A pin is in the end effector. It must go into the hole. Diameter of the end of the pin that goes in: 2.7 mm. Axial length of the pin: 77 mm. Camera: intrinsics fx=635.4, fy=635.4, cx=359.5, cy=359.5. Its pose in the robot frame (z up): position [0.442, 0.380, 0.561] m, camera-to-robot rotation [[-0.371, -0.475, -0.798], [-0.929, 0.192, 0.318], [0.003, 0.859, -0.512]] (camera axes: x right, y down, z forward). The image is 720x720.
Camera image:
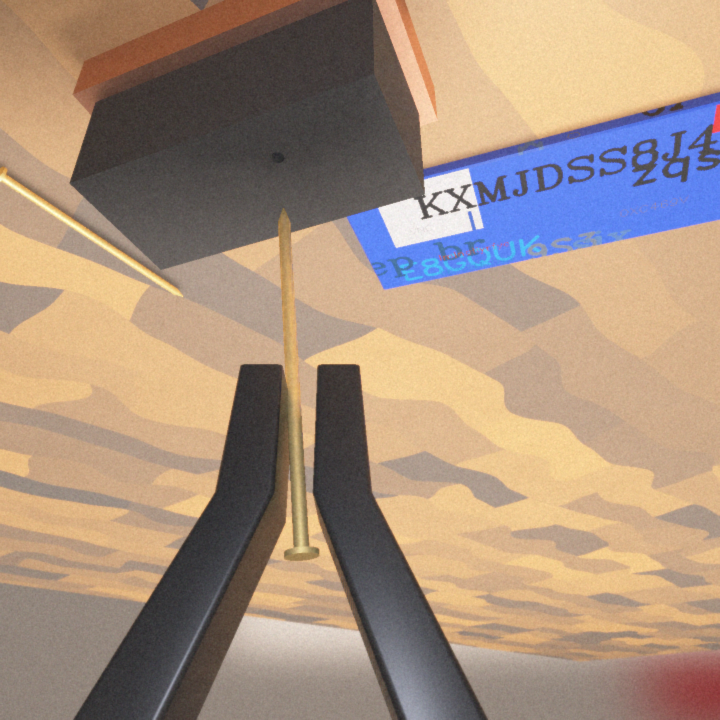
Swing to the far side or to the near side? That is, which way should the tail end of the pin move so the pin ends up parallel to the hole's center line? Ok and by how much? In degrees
0.5° to the near side

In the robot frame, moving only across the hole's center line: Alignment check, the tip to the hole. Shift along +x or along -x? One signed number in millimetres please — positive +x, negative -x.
+6.2

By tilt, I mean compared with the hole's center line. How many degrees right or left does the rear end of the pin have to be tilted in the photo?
5.7° left.

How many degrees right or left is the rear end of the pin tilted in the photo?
5.7° right.

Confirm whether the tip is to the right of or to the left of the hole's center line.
Right

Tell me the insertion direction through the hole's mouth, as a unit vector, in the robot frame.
[0.00, 0.00, -1.00]

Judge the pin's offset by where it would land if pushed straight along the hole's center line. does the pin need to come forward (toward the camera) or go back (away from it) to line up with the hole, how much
forward, 5.9 mm

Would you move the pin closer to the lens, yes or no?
Yes

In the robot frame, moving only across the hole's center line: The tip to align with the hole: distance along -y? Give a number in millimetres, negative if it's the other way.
+1.1

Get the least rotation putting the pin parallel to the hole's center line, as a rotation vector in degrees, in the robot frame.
[-5, 3, 0]
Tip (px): (283, 208)
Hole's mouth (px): (277, 157)
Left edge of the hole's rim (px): (270, 156)
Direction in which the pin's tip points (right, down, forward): [-0.10, -0.87, 0.49]
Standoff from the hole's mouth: 9.5 mm
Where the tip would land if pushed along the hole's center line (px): (285, 178)
